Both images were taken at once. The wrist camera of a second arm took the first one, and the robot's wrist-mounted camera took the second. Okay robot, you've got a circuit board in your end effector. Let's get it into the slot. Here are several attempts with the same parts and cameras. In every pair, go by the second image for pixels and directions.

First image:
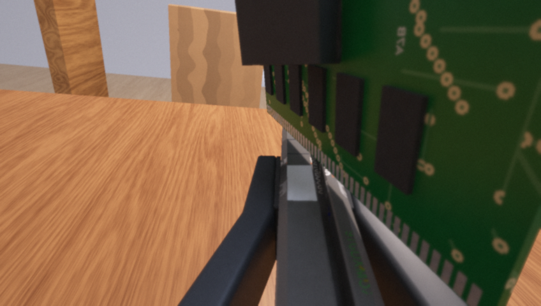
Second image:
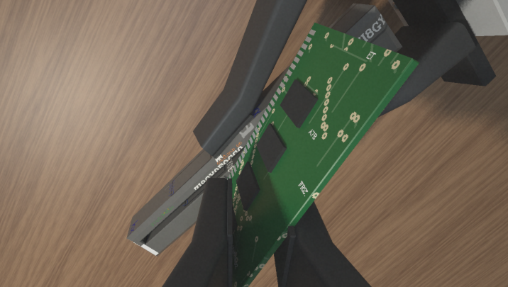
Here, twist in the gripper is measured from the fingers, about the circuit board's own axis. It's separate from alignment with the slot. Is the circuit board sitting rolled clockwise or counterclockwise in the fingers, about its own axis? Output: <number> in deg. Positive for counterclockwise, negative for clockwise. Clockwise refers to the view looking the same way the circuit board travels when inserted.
-26

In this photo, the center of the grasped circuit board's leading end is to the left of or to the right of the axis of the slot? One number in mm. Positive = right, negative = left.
+5.4

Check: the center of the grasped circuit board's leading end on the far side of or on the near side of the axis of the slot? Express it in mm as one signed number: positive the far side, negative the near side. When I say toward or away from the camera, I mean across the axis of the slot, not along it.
-3.7

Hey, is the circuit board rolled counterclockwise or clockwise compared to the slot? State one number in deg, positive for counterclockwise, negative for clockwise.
+20

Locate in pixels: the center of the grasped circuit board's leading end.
(238, 161)

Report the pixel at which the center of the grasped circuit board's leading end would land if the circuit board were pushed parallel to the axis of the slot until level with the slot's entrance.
(237, 157)

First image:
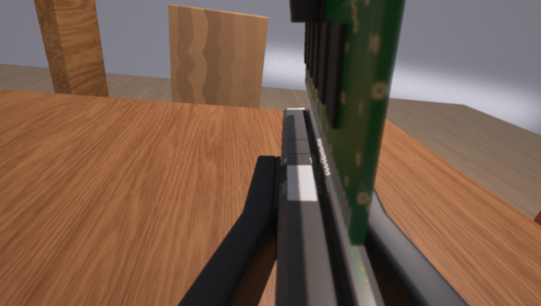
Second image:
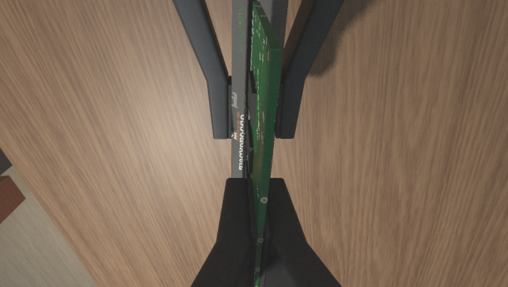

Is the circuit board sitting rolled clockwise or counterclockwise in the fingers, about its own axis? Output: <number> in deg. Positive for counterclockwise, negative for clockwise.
0

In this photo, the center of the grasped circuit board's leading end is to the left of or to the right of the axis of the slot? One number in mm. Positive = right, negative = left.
0.0

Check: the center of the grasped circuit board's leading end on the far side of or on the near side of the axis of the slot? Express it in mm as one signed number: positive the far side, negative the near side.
0.0

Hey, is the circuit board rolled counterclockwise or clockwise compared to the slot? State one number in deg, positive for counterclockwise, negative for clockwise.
0

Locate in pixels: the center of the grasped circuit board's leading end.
(249, 157)

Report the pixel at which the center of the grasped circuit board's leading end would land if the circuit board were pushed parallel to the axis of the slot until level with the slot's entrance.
(247, 139)

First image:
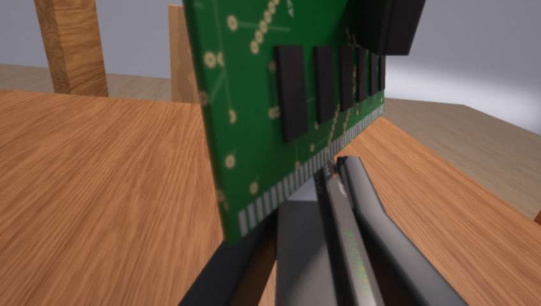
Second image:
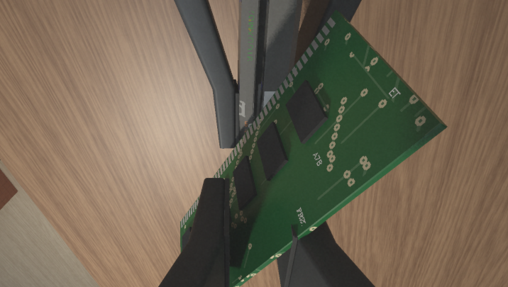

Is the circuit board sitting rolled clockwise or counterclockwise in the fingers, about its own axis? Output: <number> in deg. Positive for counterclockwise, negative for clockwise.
-29

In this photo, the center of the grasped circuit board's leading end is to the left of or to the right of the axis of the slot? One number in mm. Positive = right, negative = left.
-6.3

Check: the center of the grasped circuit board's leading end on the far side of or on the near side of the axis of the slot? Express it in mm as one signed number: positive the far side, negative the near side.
-6.0

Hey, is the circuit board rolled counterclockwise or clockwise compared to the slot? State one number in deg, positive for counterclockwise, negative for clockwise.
-29

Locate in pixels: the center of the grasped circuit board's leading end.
(236, 147)

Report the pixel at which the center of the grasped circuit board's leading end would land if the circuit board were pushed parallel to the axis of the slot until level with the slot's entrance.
(236, 137)

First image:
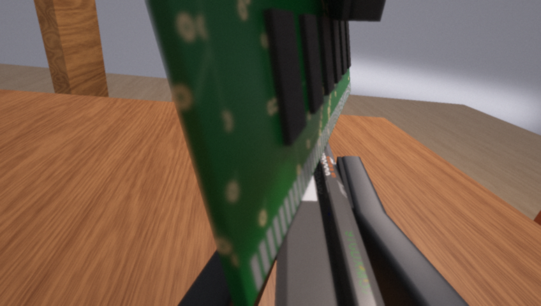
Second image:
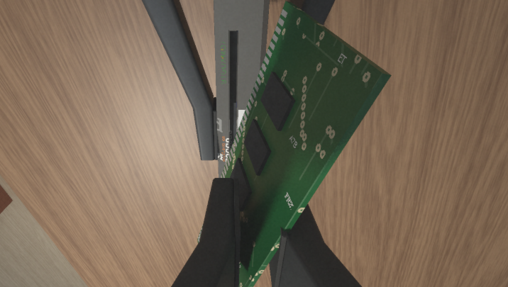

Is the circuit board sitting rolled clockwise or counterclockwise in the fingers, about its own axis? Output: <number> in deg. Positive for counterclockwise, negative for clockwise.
-17

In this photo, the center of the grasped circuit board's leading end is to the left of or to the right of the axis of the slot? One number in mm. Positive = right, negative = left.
-0.5

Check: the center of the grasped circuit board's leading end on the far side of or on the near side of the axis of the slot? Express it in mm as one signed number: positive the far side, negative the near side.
-12.4

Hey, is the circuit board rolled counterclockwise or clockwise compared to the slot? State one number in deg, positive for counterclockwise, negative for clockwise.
-17

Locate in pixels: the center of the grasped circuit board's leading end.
(231, 153)

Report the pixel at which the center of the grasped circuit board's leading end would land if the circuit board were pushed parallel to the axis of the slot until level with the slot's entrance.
(229, 134)
